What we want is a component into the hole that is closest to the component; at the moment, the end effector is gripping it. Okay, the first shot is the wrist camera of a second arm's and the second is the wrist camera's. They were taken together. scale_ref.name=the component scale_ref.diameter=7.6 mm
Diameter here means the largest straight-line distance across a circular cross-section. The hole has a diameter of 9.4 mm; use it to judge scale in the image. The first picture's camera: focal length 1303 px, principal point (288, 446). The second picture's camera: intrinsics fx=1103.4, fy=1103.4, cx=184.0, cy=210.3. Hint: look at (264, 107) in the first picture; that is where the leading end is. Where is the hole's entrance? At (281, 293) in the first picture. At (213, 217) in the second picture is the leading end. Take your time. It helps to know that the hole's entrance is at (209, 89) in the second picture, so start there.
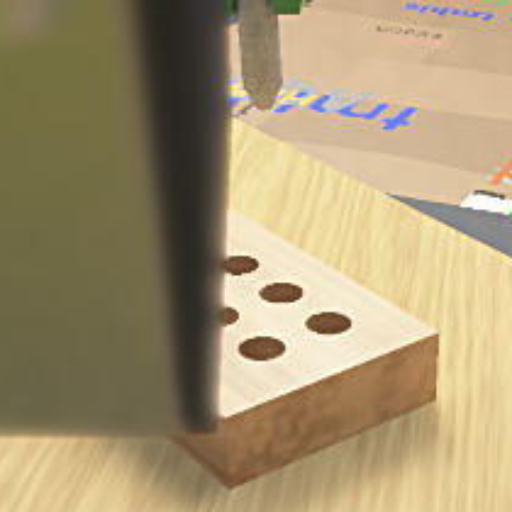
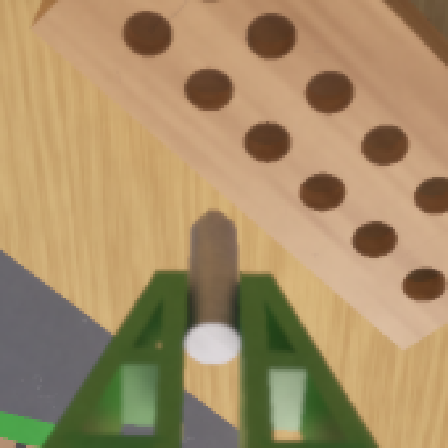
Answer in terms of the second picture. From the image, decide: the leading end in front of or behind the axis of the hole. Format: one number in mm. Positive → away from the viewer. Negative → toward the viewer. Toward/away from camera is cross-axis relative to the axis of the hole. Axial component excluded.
1.9

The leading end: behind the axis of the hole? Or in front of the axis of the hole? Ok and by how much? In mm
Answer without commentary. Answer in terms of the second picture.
Behind, 1.9 mm

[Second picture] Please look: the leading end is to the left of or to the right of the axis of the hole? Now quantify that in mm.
Right, 2.9 mm

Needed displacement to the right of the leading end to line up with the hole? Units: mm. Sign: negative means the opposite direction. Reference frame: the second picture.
-2.9

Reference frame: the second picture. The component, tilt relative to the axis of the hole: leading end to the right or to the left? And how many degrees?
Left, 3°

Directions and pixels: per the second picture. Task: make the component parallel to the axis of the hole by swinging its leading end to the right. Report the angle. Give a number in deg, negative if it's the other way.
3
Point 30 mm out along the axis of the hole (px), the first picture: (277, 154)
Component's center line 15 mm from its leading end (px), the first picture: (258, 28)
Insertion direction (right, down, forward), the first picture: [0.02, 0.82, 0.57]
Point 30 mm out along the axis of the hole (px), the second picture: (199, 176)
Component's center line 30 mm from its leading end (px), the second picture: (212, 341)
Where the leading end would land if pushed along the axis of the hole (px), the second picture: (223, 100)
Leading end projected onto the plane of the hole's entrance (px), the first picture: (269, 287)

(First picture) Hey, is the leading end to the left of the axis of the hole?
Yes

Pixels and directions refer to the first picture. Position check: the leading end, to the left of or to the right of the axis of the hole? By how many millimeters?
Left, 2.3 mm

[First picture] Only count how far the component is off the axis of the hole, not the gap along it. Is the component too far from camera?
Yes

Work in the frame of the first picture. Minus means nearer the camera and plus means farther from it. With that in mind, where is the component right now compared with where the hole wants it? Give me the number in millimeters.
+2.6 mm
